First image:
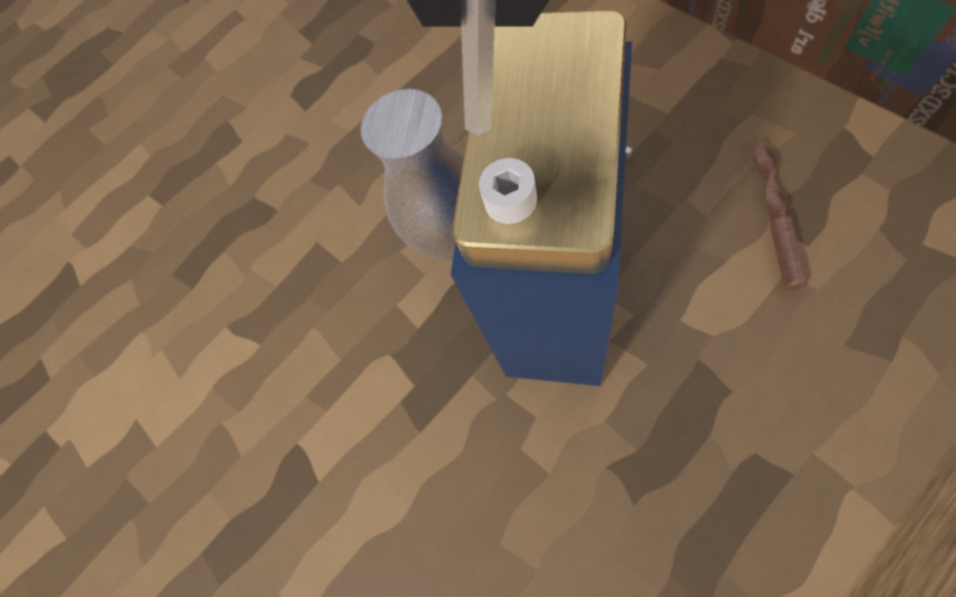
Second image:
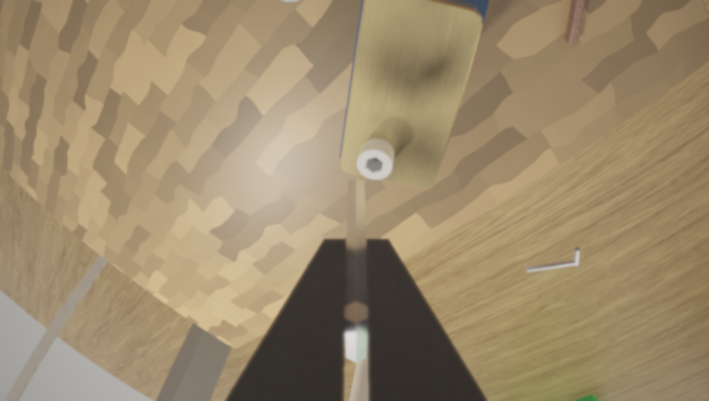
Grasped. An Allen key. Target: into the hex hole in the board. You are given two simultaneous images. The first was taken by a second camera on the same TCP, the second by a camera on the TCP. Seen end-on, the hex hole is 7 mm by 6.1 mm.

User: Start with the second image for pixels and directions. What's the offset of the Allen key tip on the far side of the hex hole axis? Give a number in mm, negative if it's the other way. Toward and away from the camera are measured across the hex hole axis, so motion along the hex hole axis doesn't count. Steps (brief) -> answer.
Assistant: The second image: leading end at [356, 184], hex hole at [374, 165]
The first image: leading end at [477, 123], hex hole at [506, 181]
Let g be the gap along the axis, d the offset away from the second image's camera, and s the offset to the right in the second image
s ≈ -4.5 mm
In the second image it looks 7.9 mm out along the axis: 0.56 g + 0.83 d + 0.02 s = 7.9
In the first image it looks 13.2 mm out along the axis: 0.55 g - 0.78 d - 0.3 s = 13.2
Solving: g = 18.0 mm, d = -2.5 mm
Final answer: -2.5
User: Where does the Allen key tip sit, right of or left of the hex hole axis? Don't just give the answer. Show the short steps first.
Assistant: Leading end at [356, 184], hex hole at [374, 165]
Gap along the axis ≈ 18.0 mm
Pushed straight in, it lands at [364, 156]
Its miss has a component of 11.9 px left
Scale that way ≈ 2.67 px/mm
Offset = 11.9 / 2.67 = 4.5 mm
Final answer: Left
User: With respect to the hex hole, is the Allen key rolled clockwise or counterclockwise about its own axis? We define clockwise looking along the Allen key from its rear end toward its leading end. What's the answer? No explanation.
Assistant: Counterclockwise
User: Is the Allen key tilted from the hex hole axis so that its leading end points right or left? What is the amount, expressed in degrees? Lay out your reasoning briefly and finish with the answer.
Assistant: Leading end at [356, 184]
50 mm back along its center line: [356, 310]
If it were straight, that would be at [322, 303]
The difference has a component of 34.7 px right
At about 4.03 px/mm, that's 34.7 / 4.03 = 8.6 mm
Its rear end leans asin(8.6 / 50) = 10° that way, so its leading end points left
Final answer: Left, 10°
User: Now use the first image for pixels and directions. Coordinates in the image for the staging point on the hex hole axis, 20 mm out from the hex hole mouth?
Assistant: [494, 129]
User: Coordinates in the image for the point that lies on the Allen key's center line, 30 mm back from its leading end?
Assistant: [478, 10]
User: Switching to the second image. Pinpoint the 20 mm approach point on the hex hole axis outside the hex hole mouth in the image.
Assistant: [366, 197]
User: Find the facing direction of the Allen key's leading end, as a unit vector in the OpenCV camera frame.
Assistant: [0.00, -0.66, 0.75]
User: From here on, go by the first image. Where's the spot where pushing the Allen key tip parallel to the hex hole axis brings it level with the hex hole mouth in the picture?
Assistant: [490, 171]
